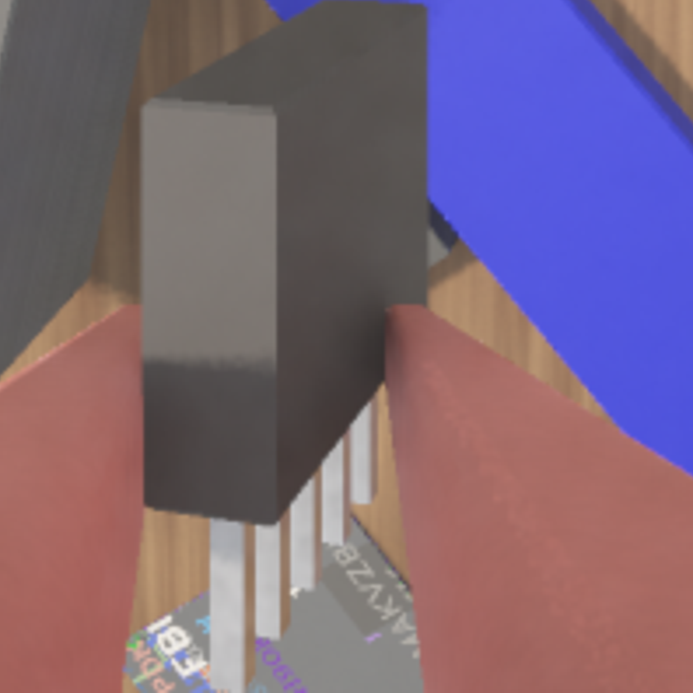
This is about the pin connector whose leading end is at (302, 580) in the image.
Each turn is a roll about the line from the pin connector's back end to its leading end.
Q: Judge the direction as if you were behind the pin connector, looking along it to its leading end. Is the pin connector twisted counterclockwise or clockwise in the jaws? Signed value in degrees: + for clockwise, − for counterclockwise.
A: 18
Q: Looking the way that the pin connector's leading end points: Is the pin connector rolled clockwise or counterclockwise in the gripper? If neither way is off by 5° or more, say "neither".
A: Clockwise
